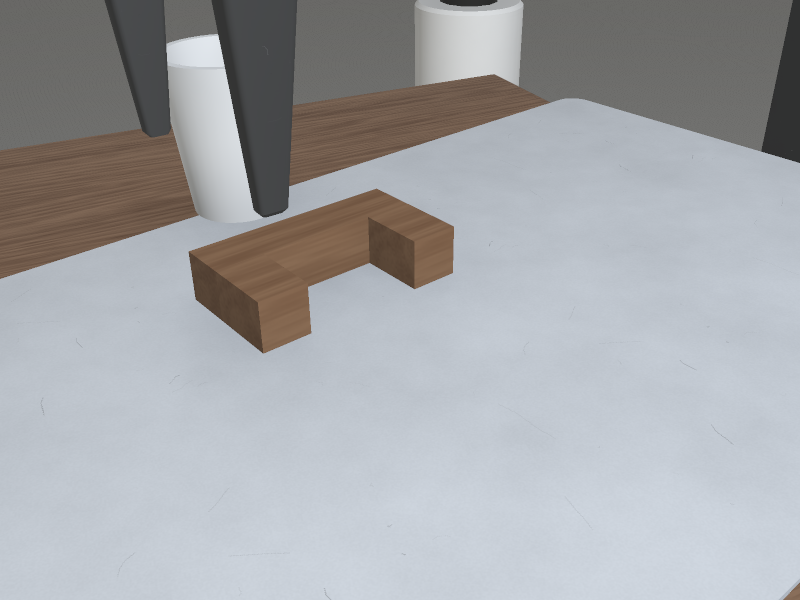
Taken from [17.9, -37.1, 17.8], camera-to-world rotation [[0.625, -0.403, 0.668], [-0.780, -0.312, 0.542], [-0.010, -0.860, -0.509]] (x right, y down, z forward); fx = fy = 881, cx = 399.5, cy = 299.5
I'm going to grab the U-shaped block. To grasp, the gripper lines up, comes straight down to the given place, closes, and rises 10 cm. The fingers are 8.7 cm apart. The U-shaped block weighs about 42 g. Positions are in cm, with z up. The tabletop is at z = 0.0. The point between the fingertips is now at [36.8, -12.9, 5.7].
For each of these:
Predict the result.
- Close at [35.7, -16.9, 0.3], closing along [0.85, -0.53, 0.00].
It slips out of the fingers as they lift.
